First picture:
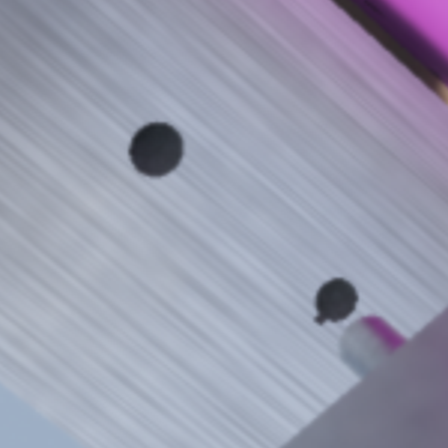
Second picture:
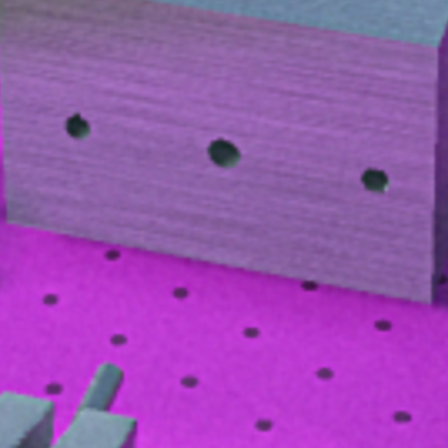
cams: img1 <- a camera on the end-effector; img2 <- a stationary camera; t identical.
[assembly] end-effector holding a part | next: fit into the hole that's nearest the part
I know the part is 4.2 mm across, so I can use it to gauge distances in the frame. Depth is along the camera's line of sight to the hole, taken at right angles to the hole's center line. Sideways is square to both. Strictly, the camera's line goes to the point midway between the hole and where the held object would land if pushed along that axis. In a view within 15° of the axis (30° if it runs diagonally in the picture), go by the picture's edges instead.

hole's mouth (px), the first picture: x=156, y=149
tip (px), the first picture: x=368, y=345
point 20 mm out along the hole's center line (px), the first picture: x=213, y=201
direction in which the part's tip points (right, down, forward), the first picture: [-0.23, -0.14, 0.96]
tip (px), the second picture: x=110, y=374
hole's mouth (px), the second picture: x=224, y=153
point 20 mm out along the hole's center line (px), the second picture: x=187, y=227
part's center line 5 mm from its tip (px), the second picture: x=99, y=397
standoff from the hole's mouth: 55.7 mm
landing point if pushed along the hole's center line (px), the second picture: x=220, y=152
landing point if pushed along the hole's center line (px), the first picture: x=160, y=155
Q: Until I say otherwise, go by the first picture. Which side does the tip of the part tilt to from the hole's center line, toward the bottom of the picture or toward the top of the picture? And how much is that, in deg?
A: Can't tell exactly from this view: somewhere between 18° up and 22° down. A closer look or another angle would help.
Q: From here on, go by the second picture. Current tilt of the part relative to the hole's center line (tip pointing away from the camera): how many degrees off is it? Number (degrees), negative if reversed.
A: 0
